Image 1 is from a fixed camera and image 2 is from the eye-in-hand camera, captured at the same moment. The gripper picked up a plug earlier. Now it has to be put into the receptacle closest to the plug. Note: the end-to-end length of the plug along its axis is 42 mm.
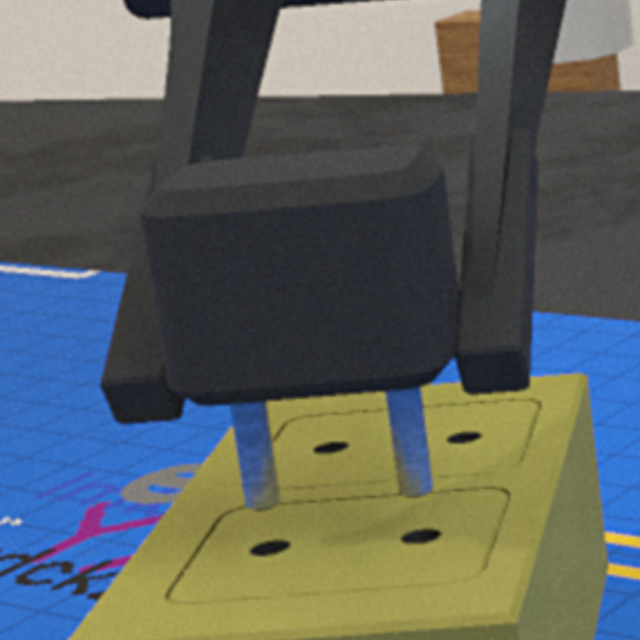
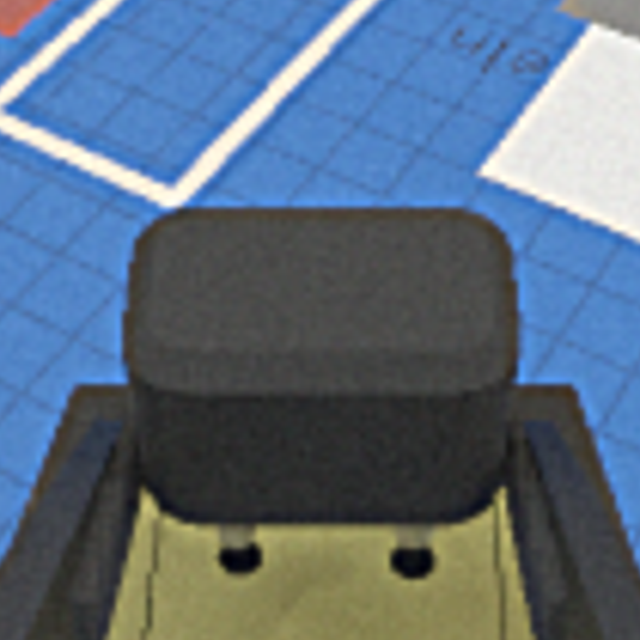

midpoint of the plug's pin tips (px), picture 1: (340, 499)
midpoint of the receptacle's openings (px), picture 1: (345, 542)
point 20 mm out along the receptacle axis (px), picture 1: (323, 390)
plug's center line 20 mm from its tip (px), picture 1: (318, 345)
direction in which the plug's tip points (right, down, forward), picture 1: [0.08, 0.96, 0.26]
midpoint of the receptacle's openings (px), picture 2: (326, 559)
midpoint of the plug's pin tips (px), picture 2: (325, 533)
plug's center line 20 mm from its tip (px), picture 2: (323, 425)
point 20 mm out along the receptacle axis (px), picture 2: (324, 456)
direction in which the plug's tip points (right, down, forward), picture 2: [0.00, 0.67, 0.74]
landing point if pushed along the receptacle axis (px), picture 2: (325, 560)
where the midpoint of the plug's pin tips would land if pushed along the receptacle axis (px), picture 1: (346, 541)
